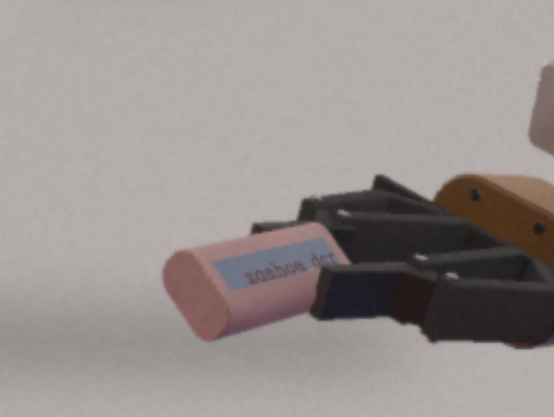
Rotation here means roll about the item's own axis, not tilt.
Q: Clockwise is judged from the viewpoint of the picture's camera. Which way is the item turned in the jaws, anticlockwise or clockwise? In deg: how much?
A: 31 degrees clockwise
